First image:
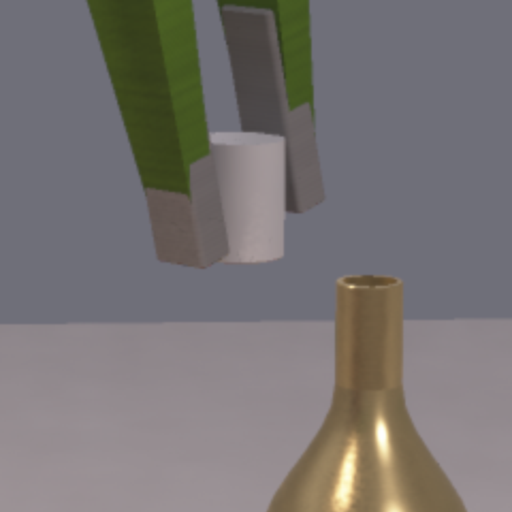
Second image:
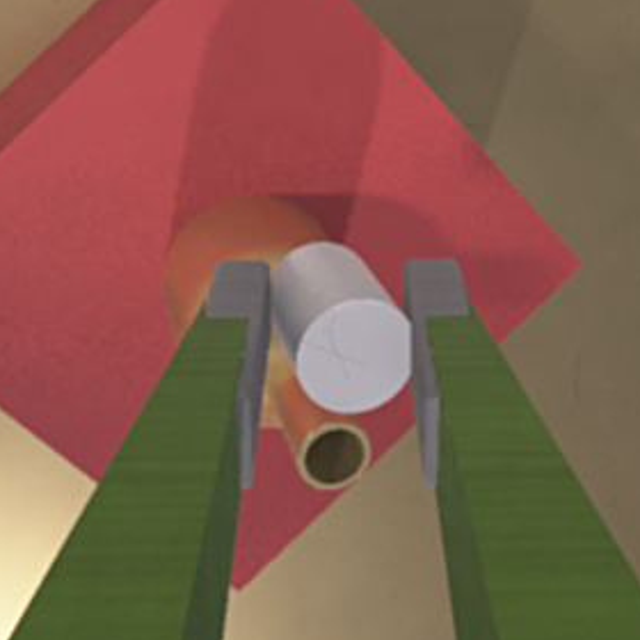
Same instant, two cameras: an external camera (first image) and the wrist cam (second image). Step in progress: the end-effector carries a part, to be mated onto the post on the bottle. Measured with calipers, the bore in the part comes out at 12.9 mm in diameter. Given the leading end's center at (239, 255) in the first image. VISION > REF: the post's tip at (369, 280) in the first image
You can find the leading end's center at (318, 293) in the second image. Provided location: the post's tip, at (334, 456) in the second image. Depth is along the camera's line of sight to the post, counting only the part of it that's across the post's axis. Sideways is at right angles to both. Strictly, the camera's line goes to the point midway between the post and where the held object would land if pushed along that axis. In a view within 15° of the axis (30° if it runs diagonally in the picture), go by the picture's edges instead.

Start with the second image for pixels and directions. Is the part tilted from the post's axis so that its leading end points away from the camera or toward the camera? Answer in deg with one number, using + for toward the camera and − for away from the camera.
0

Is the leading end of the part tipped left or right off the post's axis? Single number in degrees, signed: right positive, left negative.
0

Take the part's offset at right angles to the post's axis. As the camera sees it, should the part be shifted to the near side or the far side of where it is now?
the far side
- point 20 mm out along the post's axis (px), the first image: (370, 170)
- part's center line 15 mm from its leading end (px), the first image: (240, 175)
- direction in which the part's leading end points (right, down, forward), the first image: [0.00, 0.99, 0.13]
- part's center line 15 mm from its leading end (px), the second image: (343, 334)
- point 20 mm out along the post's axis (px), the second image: (369, 529)
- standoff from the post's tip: 1.1 mm
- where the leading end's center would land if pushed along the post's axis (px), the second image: (316, 290)
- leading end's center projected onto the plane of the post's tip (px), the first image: (239, 261)
